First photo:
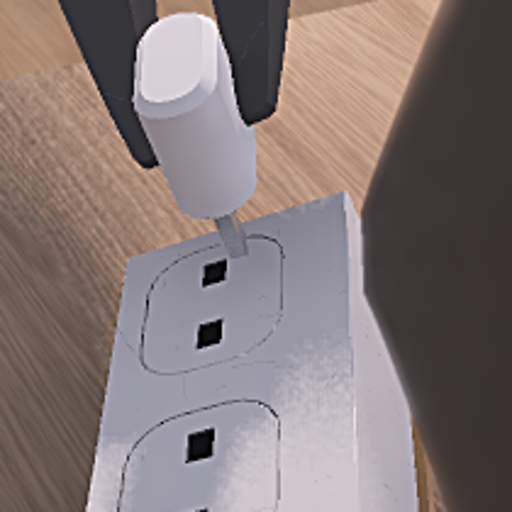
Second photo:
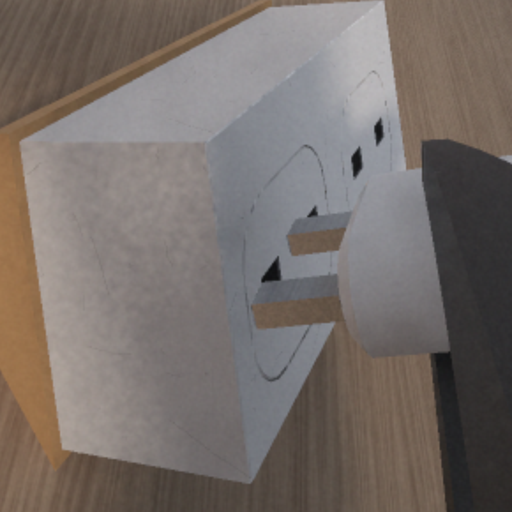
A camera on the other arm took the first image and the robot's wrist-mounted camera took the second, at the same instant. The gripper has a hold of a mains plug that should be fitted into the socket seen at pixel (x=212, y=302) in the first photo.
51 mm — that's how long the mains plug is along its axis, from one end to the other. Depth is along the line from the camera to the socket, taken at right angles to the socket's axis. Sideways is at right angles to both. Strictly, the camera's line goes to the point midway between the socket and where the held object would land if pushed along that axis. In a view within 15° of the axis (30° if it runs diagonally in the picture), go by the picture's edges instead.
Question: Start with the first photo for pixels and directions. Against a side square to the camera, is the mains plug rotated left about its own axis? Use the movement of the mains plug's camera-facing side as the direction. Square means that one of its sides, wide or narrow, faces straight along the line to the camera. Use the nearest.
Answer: yes

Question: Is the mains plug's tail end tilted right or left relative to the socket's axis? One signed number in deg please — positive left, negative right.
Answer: -4

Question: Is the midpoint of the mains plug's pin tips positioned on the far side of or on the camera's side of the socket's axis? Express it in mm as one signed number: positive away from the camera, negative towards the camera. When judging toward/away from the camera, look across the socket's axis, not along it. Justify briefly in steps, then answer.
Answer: The first photo: leading end at (238, 217), socket at (212, 302)
The second photo: leading end at (275, 268), socket at (293, 252)
Let g be the gap along the axis, d the offset away from the first photo's camera, and s the offset to the right in the first photo
s ≈ 15.0 mm
In the first photo it looks 14.7 mm out along the axis: 0.82 g + 0.57 d - 0.02 s = 14.7
In the second photo it looks -2.9 mm out along the axis: 0.92 g - 0.26 d - 0.29 s = -2.9
Solving: g = 6.4 mm, d = 17.1 mm
So: 17.1

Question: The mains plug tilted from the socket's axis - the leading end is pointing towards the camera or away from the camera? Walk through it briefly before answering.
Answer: If it were straight, the mains plug would be seen about 58° from end-on
It's seen about 49° from end-on
Its tail end leans 58 - 49 = 9° towards the camera, so its leading end points away from the camera
So: away
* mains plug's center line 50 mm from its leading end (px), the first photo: (172, 57)
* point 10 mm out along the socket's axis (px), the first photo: (194, 270)
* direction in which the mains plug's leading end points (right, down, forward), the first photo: [0.33, 0.73, 0.60]
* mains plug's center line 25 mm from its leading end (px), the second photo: (416, 252)
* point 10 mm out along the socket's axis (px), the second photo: (339, 255)
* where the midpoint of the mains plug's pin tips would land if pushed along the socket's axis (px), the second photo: (243, 266)
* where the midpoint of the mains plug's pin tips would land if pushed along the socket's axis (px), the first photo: (248, 236)

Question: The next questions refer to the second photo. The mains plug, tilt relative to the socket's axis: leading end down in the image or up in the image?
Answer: down

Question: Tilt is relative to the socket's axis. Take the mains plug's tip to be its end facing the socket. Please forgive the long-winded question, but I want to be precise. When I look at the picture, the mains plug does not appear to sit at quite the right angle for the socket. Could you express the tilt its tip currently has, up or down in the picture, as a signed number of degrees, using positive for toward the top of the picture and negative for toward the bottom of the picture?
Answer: -9°

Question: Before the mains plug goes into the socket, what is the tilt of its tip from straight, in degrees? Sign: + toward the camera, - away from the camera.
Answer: +3°

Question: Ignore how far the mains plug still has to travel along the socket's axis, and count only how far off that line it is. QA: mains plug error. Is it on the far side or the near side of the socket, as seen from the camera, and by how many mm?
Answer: Near side, 22.5 mm
